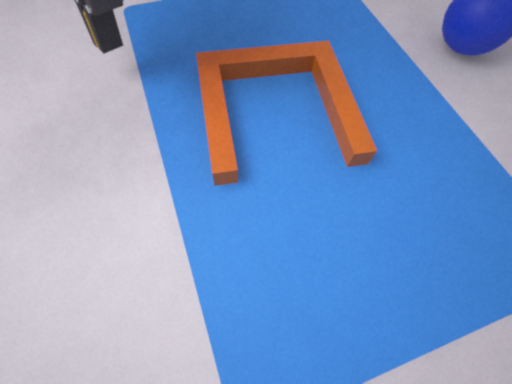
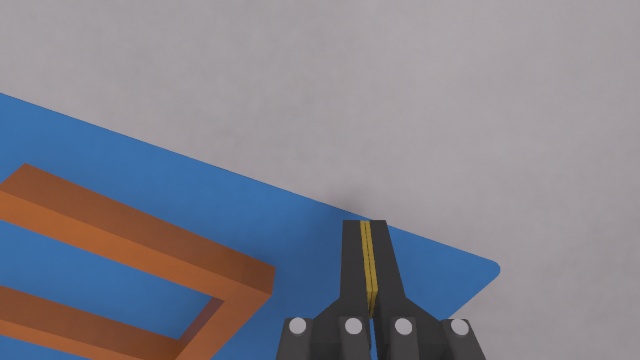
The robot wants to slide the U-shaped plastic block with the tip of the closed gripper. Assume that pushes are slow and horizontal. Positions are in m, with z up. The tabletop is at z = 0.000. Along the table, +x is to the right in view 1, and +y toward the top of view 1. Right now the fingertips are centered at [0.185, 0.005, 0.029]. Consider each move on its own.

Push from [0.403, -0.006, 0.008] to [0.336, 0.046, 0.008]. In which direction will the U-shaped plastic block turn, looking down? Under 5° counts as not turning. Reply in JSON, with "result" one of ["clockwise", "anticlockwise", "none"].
{"result": "anticlockwise"}

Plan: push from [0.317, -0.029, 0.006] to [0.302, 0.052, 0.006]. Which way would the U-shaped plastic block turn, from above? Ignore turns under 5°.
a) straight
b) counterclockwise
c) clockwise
a

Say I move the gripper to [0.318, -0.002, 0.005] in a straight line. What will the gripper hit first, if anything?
The U-shaped plastic block

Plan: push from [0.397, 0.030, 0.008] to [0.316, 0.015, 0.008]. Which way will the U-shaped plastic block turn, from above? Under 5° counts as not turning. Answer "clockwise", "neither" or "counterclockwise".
counterclockwise

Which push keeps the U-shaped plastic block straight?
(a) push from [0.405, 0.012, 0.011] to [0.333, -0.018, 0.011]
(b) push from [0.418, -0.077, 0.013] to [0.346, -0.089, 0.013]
(a)
